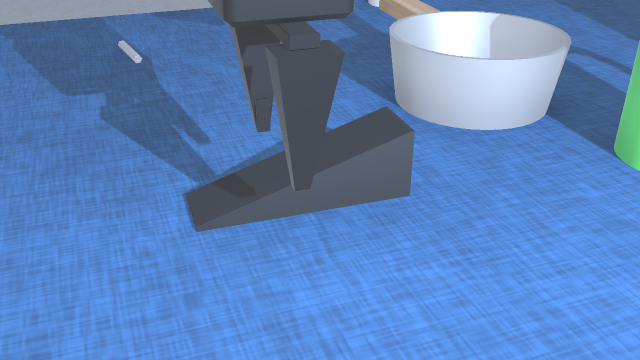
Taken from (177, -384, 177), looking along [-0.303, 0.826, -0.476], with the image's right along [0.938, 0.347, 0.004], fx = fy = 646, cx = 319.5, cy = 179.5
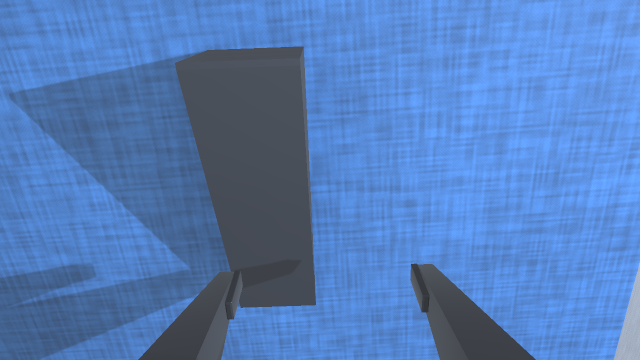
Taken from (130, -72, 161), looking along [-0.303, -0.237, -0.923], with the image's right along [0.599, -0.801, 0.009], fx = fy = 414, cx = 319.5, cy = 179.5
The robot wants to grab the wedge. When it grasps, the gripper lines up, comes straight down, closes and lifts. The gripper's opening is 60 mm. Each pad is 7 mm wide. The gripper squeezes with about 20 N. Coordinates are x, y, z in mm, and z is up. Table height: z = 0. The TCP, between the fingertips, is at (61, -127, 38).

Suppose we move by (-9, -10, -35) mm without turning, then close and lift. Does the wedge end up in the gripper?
No

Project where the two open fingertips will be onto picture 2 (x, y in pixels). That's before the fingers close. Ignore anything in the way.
(263, 255) and (398, 250)

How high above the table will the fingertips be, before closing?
4 mm
